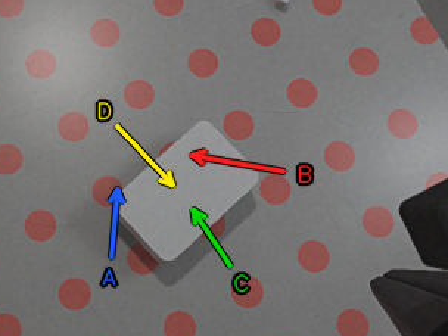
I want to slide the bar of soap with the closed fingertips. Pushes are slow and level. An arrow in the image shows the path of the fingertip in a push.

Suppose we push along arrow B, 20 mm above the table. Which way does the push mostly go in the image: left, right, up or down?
left

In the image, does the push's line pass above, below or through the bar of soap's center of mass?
Above it

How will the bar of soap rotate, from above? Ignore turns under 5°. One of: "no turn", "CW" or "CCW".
CCW
